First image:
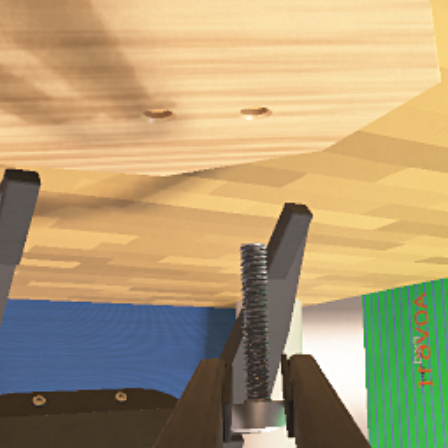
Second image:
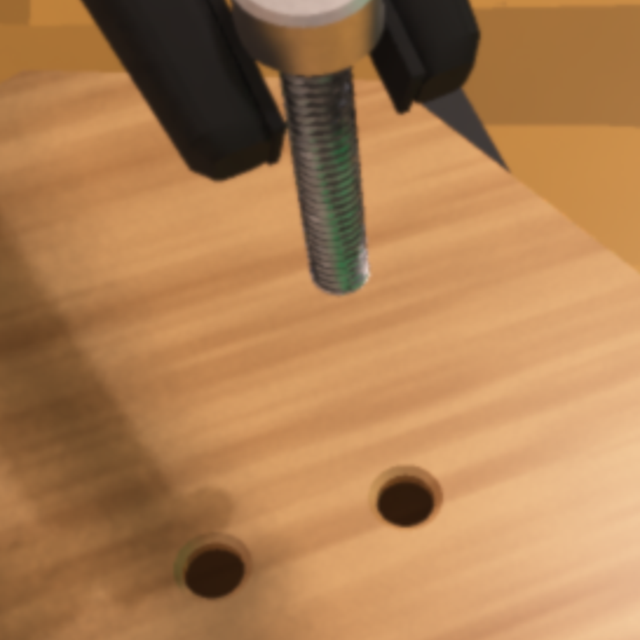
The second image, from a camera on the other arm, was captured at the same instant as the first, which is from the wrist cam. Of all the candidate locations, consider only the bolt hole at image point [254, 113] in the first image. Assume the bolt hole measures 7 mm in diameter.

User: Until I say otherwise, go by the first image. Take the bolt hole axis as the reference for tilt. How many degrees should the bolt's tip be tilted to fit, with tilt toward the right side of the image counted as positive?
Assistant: -2°
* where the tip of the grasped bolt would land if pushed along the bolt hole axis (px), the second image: (349, 446)
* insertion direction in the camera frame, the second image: [-0.08, 0.51, 0.86]
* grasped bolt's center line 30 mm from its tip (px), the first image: (257, 387)
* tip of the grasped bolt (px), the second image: (339, 273)
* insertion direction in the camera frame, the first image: [-0.09, -0.95, 0.29]
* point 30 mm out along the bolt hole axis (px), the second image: (407, 356)
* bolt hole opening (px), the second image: (405, 497)
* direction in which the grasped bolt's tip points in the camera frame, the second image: [-0.05, 0.49, 0.87]
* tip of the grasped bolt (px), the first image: (252, 244)
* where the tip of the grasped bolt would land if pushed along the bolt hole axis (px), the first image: (242, 100)
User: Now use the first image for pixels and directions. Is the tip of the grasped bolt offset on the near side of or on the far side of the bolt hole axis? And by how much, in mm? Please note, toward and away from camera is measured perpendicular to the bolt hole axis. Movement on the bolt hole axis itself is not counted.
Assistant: near side, 9 mm
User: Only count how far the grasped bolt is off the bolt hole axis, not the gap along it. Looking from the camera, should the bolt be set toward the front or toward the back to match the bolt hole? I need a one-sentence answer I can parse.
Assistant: It should be set toward the back.
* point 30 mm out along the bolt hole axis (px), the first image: (263, 232)
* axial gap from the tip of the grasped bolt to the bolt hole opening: 34 mm
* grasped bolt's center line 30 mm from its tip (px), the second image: (312, 47)
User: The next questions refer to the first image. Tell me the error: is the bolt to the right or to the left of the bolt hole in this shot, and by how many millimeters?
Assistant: To the left, 3 millimeters
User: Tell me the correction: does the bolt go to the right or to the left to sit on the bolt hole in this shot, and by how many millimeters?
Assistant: To the right, 3 millimeters
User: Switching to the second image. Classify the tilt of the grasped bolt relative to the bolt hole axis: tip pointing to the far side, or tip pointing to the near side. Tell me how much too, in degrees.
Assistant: far side, 1 degree
